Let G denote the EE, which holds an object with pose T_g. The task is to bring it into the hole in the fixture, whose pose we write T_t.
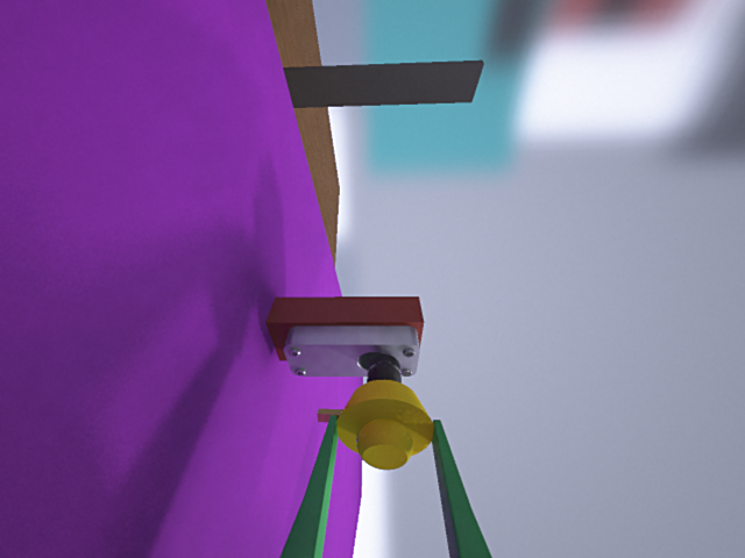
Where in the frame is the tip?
(383, 365)

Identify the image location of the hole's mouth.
(374, 362)

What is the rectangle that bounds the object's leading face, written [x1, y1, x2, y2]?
[368, 354, 399, 376]

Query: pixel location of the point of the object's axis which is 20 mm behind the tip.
(384, 399)

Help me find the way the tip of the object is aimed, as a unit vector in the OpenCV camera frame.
[0.06, -0.47, 0.88]

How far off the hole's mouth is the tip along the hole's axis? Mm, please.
2.1 mm

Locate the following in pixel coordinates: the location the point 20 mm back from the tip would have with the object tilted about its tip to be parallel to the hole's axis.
(385, 404)

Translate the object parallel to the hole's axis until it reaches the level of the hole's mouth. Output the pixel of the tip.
(383, 361)

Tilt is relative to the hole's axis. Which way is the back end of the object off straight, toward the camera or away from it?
Toward the camera, by 11°.

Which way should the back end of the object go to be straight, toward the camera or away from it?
Away from the camera, by 11°.

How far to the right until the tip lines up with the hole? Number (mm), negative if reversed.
-5.1

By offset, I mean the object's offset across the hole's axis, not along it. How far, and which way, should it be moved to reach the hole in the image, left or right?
5.1 mm left
